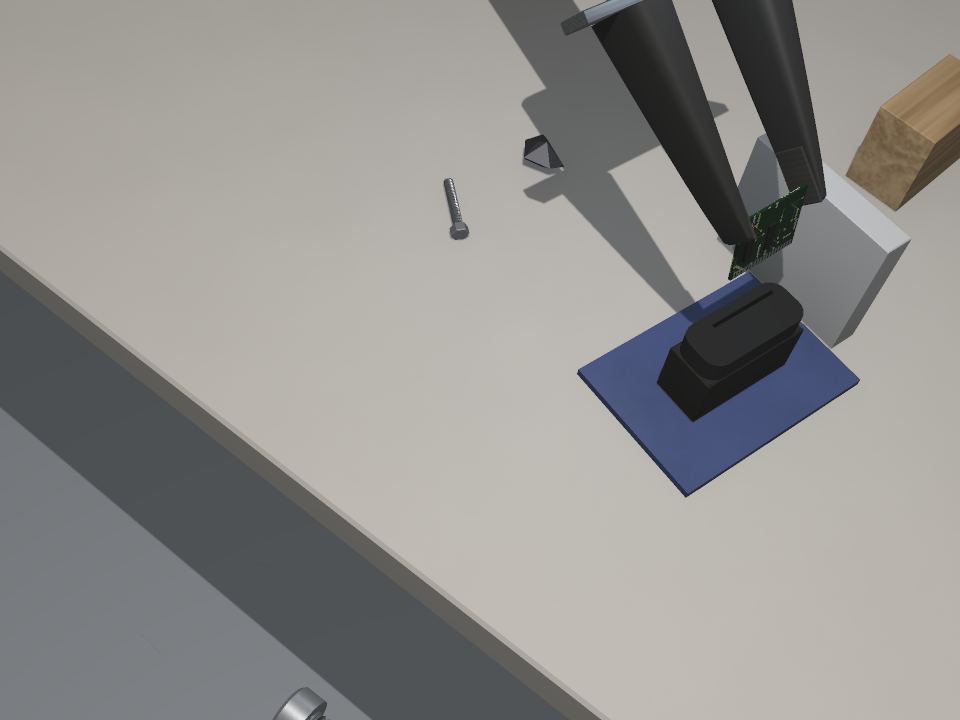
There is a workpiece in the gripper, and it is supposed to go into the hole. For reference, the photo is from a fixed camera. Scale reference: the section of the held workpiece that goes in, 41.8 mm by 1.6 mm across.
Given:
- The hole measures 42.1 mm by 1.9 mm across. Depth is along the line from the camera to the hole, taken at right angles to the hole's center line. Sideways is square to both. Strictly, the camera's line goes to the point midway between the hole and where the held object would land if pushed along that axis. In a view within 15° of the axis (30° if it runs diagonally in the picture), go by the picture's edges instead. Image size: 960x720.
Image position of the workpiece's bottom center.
(760, 261)

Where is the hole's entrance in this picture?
(743, 308)

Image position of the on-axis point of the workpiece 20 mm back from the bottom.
(767, 231)

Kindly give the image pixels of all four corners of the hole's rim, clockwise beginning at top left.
(712, 324), (771, 289), (774, 292), (714, 327)

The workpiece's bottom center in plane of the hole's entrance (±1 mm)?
No

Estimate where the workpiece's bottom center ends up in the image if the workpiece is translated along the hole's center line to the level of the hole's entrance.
(739, 304)

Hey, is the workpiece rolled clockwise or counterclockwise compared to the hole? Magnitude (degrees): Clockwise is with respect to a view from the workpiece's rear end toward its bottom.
1° counterclockwise

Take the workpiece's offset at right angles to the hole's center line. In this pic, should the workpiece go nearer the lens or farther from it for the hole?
Nearer

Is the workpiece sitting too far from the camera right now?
Yes

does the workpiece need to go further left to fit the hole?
no

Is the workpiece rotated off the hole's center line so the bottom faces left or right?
Right
